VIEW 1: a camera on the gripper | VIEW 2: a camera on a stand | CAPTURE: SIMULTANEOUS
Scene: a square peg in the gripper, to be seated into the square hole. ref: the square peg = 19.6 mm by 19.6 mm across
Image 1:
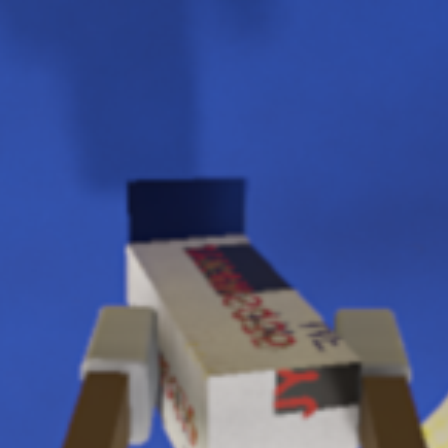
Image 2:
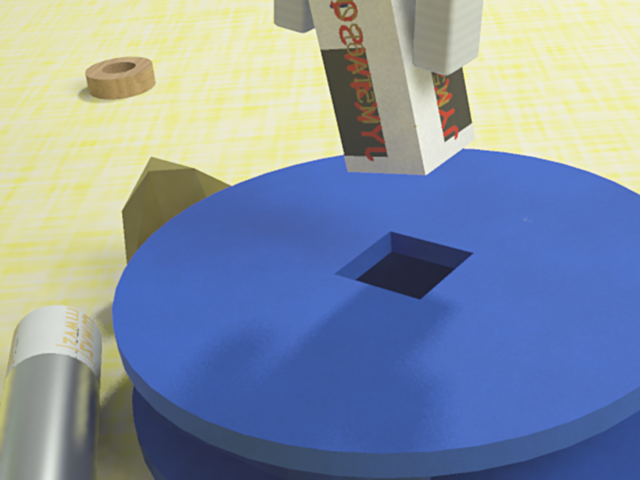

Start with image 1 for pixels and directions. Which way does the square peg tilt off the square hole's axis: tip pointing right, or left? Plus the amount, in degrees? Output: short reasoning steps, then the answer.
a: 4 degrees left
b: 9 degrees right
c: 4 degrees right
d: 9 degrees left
Tip at [186, 296]
50 mm back along its center line: [278, 431]
If it were straight, that would be at [215, 436]
The difference has a component of 63.3 px right
At about 7.87 px/mm, that's 63.3 / 7.87 = 8.0 mm
Its back end leans asin(8.0 / 50) = 9° that way, so its tip points left
=> d
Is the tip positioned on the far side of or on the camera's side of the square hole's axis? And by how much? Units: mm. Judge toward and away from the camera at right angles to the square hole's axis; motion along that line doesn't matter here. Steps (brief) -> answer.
Image 1: tip at [186, 296], square hole at [187, 236]
Image 2: tip at [411, 155], square hole at [404, 263]
Let g be the gap along the axis, d the offset away from image 1's camera, and s the offset to the right in image 1
s ≈ -2.5 mm
In image 1 it looks 9.6 mm out along the axis: 0.31 g + 0.95 d + 0.02 s = 9.6
In image 2 it looks 22.5 mm out along the axis: 0.87 g + 0.46 d + 0.2 s = 22.5
Solving: g = 25.5 mm, d = 1.9 mm
=> 1.9 mm to the far side
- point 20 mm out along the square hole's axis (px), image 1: [196, 273]
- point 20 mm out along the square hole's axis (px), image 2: [399, 181]
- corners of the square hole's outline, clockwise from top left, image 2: [333, 274], [390, 231], [474, 252], [420, 299]
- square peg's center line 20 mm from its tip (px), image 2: [393, 63]
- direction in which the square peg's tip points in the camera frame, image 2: [0.22, 0.90, 0.37]
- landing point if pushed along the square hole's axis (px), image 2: [417, 261]
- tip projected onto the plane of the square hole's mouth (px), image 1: [176, 247]
